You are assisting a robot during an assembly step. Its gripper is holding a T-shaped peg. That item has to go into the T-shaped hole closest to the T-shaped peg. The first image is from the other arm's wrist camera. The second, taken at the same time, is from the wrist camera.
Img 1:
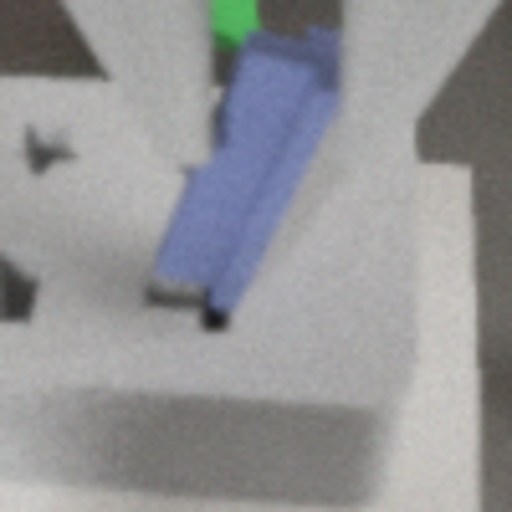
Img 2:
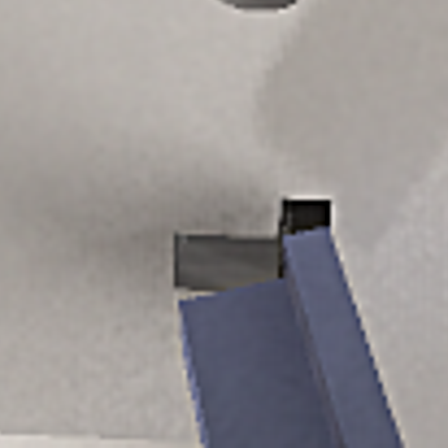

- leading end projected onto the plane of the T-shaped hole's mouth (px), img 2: (265, 262)
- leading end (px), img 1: (196, 271)
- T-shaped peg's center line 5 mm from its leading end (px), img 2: (274, 375)

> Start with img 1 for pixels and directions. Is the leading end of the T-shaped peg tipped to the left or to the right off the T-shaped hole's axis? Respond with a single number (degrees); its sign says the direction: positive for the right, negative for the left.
-17

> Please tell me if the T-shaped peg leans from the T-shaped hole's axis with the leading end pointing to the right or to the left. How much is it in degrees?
17 degrees left
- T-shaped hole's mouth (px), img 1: (188, 295)
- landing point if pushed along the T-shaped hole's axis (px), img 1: (196, 294)
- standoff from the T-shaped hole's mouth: 3.6 mm
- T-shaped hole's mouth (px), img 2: (251, 265)
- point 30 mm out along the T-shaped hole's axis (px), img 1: (181, 63)
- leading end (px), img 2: (257, 309)
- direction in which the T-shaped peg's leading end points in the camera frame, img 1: [-0.26, 0.60, 0.76]
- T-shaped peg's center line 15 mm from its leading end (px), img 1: (243, 166)
